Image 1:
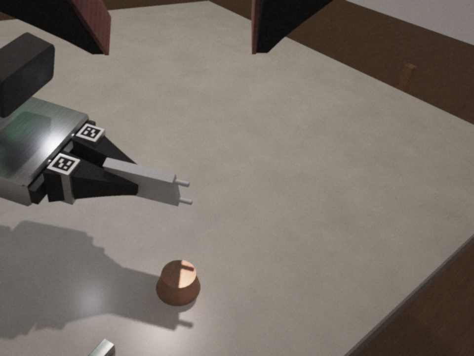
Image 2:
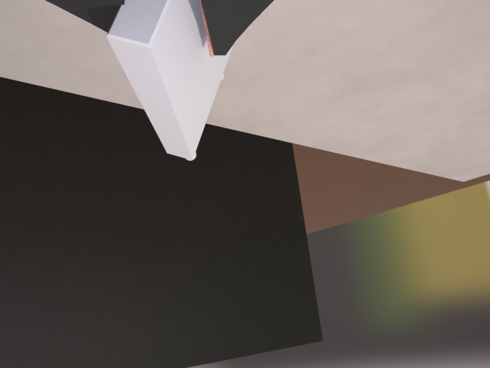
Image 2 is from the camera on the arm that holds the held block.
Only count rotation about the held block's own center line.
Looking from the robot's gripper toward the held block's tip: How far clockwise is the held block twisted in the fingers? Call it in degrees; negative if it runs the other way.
16.7
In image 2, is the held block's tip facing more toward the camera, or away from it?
away
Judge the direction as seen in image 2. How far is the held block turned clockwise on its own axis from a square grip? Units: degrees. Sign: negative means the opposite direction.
16.7
